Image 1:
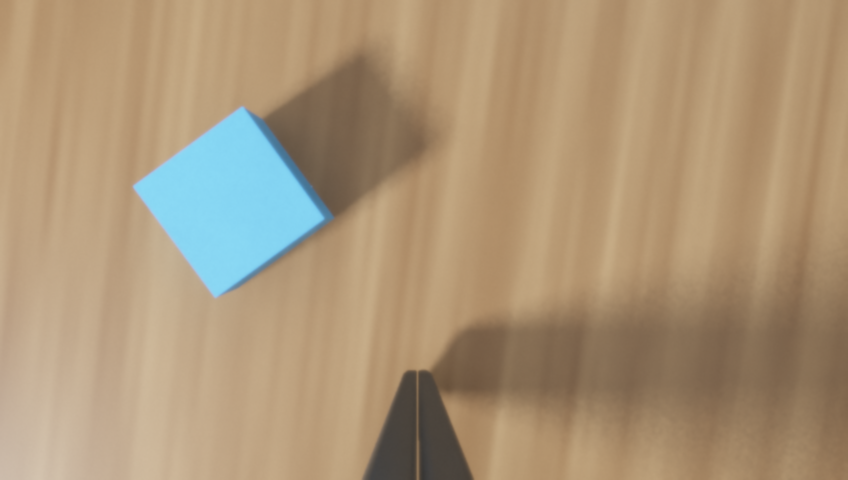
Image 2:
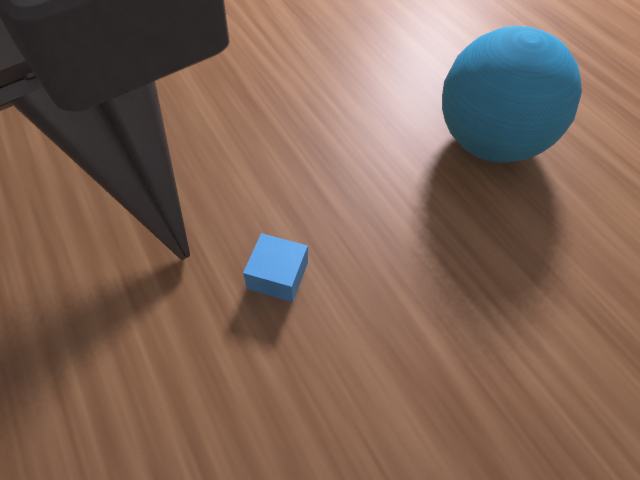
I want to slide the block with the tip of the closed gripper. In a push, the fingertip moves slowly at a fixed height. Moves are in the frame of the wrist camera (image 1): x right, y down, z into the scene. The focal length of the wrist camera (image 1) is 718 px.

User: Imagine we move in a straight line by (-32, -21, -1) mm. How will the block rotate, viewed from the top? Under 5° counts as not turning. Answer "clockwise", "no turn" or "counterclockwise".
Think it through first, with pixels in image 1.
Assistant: The push goes from (417, 382) to (236, 264).
In image 1, it goes mostly left.
The center of mass is at (239, 203). Projected to the push's height, it's at (244, 203).
The push's line passes below the center of mass.
Pushing left, below the center of mass, turns it clockwise.
Answer: clockwise
